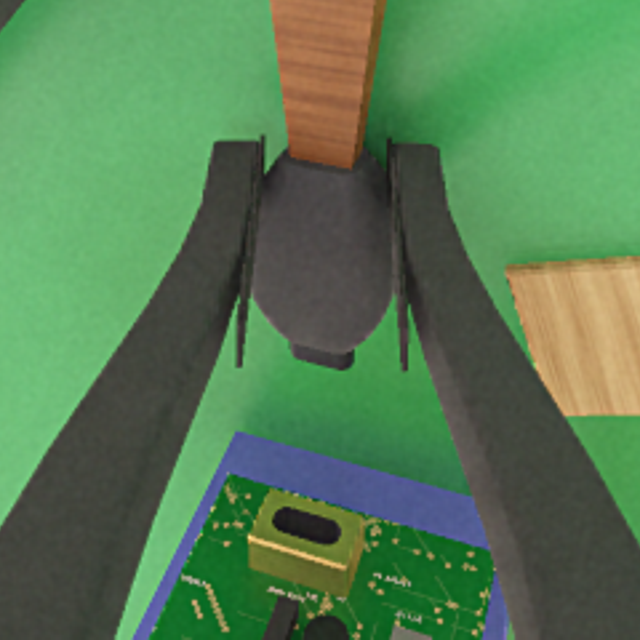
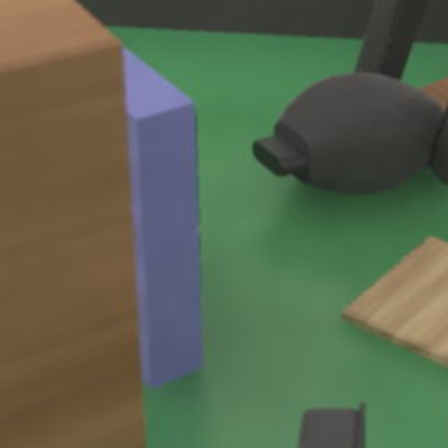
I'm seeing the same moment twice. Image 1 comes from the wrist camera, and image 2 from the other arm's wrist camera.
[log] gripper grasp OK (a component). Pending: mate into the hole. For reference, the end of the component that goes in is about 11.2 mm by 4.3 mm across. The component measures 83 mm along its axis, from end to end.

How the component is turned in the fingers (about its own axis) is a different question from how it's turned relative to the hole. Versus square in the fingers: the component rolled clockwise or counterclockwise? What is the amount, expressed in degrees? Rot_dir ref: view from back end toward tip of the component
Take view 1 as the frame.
Clockwise, 18 degrees
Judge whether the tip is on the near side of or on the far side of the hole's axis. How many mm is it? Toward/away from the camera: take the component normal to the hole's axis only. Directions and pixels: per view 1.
Far side, 10.4 mm
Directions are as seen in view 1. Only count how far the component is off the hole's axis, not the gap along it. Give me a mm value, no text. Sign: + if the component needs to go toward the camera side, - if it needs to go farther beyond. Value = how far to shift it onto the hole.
10.4
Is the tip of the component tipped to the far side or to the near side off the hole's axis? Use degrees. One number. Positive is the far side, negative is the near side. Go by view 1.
-2
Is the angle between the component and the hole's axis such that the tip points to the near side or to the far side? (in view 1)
Near side
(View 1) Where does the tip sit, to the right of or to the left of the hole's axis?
Right
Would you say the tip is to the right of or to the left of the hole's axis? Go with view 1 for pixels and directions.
Right
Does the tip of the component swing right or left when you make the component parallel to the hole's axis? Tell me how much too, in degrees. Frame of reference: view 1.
Right, 1 degree
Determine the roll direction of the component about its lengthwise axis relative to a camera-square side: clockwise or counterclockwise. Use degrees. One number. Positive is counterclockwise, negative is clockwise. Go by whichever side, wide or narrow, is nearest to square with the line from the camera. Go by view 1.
-18
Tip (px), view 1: [322, 356]
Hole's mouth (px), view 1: [306, 525]
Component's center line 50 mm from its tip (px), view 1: [327, 86]
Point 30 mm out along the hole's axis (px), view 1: [305, 381]
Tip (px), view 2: [266, 159]
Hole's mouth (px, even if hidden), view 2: [148, 148]
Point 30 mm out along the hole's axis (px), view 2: [292, 104]
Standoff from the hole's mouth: 24.9 mm
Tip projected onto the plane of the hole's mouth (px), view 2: [148, 198]
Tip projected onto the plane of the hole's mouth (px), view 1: [322, 471]
